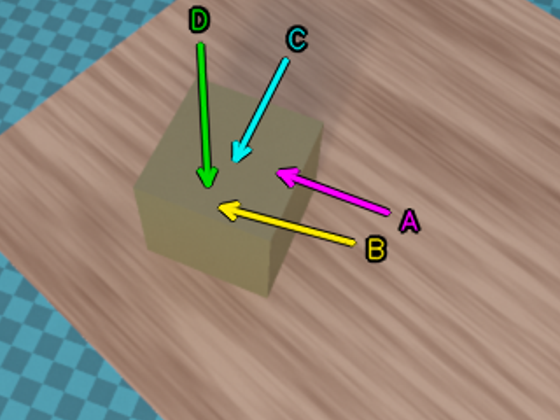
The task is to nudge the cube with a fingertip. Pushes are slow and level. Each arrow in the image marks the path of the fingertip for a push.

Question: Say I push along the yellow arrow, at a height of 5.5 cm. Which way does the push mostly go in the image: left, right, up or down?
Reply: left

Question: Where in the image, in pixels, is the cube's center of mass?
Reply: (232, 188)

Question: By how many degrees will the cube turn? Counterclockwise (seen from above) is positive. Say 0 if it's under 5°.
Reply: -39
